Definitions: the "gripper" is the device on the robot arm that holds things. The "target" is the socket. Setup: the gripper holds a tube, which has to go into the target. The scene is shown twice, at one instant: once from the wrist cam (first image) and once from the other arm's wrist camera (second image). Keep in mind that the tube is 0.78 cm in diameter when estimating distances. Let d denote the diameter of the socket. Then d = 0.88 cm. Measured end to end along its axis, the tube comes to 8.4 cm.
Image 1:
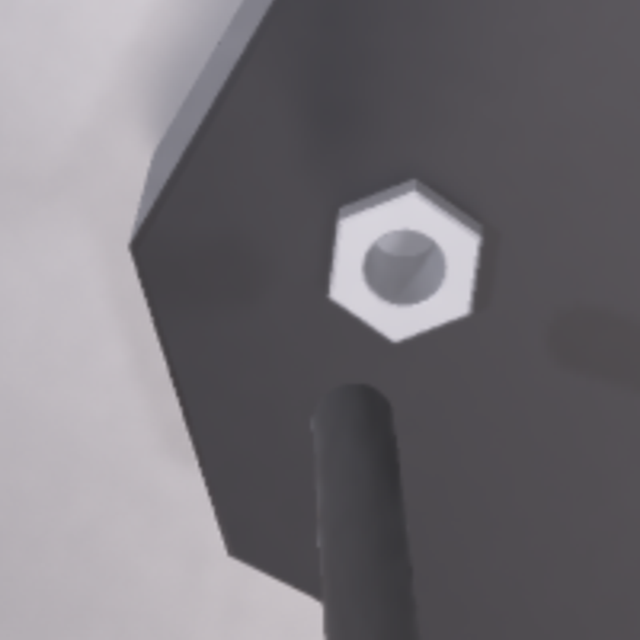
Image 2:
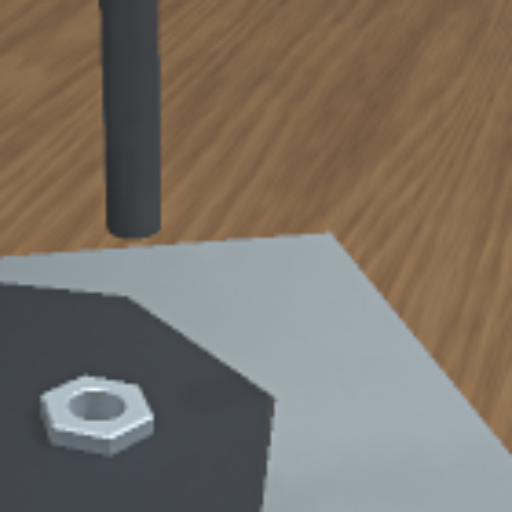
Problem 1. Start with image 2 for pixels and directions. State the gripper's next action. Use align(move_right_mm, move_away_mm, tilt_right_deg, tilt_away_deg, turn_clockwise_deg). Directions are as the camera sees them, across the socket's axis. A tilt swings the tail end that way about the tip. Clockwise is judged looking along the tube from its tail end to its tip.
align(-4.3, -2.8, 4, 1, 0)
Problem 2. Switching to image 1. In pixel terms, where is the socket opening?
[405, 269]
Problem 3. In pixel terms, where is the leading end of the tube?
[353, 420]
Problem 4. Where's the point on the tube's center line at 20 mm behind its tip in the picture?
[364, 546]
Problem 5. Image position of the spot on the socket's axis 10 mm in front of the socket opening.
[405, 315]
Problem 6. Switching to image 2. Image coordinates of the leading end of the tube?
[133, 226]
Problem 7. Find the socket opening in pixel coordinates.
[96, 404]
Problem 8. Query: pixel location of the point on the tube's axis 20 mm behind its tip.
[131, 91]
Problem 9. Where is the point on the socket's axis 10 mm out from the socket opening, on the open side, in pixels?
[98, 347]
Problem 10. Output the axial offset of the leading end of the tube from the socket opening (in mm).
28
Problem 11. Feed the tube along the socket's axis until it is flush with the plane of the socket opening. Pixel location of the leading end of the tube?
[125, 395]
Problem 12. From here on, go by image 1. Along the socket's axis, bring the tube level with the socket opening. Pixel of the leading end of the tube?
[358, 278]
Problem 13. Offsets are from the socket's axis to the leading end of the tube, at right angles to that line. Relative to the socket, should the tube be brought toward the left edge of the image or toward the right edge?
It should be brought toward the right edge.
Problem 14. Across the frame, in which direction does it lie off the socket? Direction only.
left
